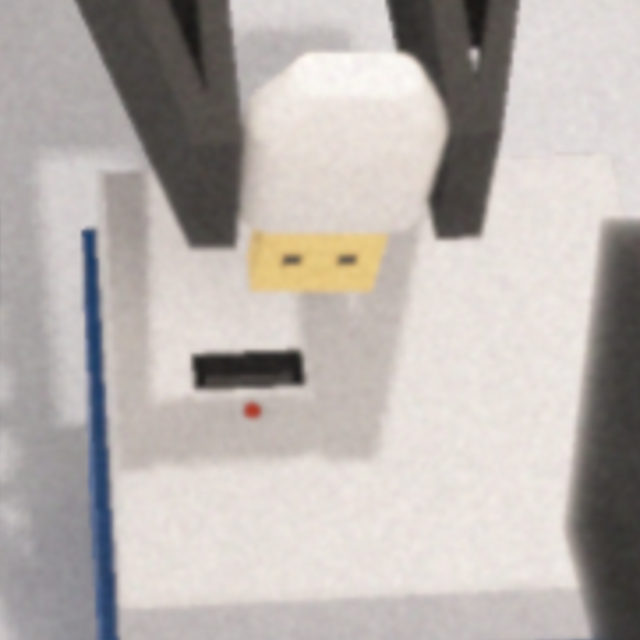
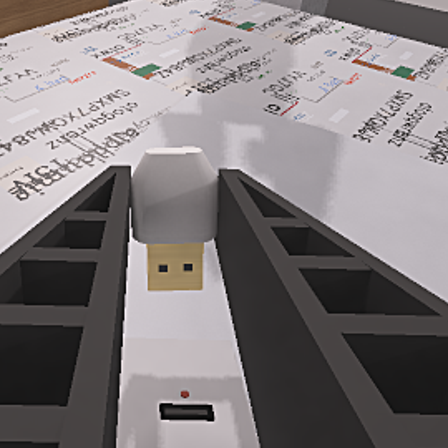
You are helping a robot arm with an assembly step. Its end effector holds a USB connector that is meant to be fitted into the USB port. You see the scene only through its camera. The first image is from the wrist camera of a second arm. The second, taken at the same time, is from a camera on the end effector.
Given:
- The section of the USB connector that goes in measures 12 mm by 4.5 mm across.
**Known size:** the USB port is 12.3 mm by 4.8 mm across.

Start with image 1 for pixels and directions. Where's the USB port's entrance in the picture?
(248, 369)
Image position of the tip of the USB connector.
(308, 274)
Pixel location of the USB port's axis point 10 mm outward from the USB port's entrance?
(253, 322)
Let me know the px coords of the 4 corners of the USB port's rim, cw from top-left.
(190, 353), (302, 348), (306, 386), (193, 391)
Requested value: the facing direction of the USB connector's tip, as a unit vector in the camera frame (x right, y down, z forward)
[-0.09, 0.55, 0.83]
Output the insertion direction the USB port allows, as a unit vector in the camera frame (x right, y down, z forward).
[-0.02, 0.53, 0.85]
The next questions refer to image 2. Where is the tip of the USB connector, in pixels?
(174, 285)
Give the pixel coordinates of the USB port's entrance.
(186, 412)
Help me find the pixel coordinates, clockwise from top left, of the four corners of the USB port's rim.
(159, 403), (212, 404), (215, 421), (160, 419)
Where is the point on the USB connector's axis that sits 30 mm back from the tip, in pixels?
(173, 154)
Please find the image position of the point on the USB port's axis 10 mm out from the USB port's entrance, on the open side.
(189, 375)
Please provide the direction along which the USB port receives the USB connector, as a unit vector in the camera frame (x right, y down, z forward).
[-0.04, 0.95, 0.29]
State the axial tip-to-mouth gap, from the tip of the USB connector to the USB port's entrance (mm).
28.7 mm
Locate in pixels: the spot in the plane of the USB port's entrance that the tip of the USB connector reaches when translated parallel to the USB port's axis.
(168, 391)
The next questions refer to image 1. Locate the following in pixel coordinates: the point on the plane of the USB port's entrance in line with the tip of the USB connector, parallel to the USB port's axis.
(288, 416)
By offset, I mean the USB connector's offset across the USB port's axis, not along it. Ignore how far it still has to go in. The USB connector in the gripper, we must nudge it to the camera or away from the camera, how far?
Away from the camera, 5.2 mm.
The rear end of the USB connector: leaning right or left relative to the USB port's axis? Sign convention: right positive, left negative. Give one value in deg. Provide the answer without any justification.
3
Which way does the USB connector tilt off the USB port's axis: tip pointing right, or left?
Left
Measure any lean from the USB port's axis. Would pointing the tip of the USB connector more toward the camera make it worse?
Yes
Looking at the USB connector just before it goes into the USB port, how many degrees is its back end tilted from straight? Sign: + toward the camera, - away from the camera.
-2°
